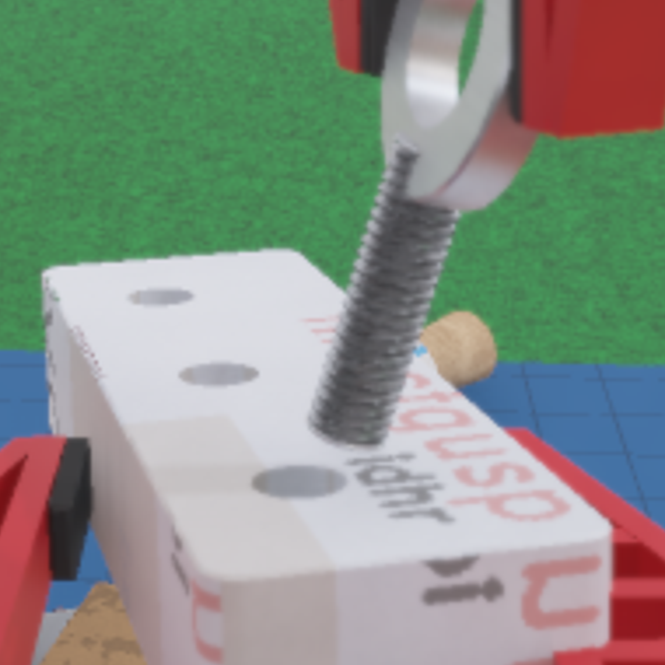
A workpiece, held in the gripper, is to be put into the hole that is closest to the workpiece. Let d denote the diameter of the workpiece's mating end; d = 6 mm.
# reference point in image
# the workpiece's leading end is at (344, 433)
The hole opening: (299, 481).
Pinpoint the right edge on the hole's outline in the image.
(347, 481)

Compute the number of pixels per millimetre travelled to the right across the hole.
14.3

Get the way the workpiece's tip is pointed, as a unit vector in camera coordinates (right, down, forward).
[-0.26, 0.91, 0.32]

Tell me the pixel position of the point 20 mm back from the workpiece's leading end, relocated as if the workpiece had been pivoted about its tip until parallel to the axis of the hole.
(341, 152)

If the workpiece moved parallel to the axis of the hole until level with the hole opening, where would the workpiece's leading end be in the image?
(345, 476)

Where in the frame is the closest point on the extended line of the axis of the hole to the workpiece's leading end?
(298, 439)

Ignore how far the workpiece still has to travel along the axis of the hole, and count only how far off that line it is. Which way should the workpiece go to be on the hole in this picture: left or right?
left

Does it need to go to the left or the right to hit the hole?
left

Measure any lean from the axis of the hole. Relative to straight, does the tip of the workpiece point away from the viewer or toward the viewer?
away

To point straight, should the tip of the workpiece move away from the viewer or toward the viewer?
toward

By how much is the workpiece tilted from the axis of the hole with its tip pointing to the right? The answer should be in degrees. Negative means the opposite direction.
-17

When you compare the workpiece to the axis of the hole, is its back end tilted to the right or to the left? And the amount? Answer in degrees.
17 degrees right

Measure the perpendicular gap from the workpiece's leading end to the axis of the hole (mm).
3.4
